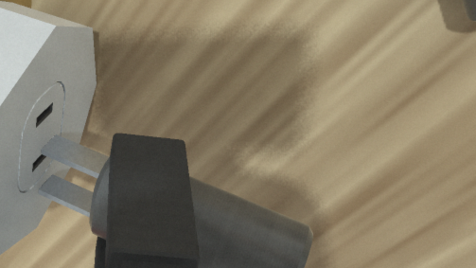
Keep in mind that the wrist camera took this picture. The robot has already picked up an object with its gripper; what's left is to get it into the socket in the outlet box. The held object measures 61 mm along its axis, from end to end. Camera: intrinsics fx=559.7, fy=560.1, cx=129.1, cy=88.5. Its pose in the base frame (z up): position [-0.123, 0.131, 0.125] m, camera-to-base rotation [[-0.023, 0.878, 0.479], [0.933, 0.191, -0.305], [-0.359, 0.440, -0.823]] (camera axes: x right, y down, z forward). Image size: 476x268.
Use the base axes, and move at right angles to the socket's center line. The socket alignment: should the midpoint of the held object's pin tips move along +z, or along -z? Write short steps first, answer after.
Move down in the image ≈ -5.4 mm, along [0.74, -0.11, 0.66]
Move farther from the camera ≈ -6.6 mm, along [0.65, -0.09, -0.75]
z: -5.4 × 0.66 + -6.6 × -0.75 = 1.4 mm
=> +z
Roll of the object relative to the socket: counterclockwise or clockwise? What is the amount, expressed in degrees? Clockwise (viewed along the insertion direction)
counterclockwise, 3°
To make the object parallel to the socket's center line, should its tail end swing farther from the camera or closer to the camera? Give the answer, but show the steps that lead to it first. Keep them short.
If it were straight, the object would be seen about 71° from end-on
It's seen about 69° from end-on
Its tail end leans 71 - 69 = 2° closer to the camera, so its leading end points farther from the camera
=> farther
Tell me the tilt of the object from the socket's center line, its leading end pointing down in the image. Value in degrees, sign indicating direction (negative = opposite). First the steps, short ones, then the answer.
Leading end at (45, 164)
50 mm back along its center line: (246, 252)
If it were straight, that would be at (249, 243)
The difference has a component of 9.4 px down in the image
At about 4.74 px/mm, that's 9.4 / 4.74 = 2.0 mm
Its tail end leans asin(2.0 / 50) = 2° that way, so its leading end points up in the image
=> -2
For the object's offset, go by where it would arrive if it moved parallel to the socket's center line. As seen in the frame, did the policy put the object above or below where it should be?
Below
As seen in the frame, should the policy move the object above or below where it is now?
Above
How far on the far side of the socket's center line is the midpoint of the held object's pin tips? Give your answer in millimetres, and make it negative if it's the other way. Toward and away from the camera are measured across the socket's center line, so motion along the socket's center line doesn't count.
6.6
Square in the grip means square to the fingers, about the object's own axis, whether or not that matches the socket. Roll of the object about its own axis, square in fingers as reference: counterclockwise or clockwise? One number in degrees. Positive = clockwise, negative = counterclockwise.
0
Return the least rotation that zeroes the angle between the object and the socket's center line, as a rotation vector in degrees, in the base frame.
[-3, 0, 0]
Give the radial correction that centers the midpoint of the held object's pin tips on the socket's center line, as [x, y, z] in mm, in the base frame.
[-8.4, 1.2, 1.4]
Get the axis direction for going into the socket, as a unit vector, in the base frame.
[-0.14, -0.99, 0.00]
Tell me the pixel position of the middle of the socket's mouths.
(42, 137)
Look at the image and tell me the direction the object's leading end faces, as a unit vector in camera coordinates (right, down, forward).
[-0.90, -0.34, 0.28]
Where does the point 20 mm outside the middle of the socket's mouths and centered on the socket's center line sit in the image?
(122, 167)
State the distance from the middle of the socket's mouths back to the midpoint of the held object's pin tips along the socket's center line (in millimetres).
0.9 mm
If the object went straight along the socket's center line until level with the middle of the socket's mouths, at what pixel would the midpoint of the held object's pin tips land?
(42, 162)
